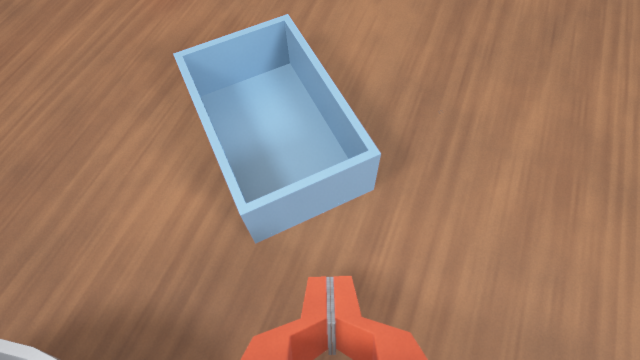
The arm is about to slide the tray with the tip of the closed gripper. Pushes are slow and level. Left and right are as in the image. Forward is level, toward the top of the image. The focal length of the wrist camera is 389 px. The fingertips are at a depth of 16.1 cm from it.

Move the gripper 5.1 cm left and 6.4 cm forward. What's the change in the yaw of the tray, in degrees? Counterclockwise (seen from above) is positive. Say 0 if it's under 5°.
-28

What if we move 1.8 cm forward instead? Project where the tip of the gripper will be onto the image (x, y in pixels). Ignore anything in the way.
(329, 250)

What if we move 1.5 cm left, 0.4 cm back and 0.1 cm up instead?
(293, 301)

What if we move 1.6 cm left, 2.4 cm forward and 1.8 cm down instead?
(297, 250)

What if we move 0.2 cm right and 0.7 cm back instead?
(335, 309)
